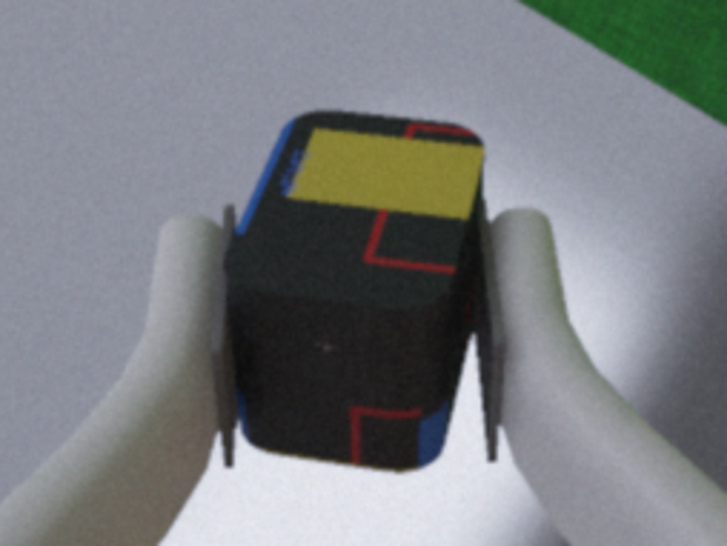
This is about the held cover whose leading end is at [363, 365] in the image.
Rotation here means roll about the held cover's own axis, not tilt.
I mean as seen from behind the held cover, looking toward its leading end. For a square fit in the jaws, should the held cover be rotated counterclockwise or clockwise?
counterclockwise

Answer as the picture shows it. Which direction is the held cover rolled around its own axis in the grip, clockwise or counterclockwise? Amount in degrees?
13° clockwise
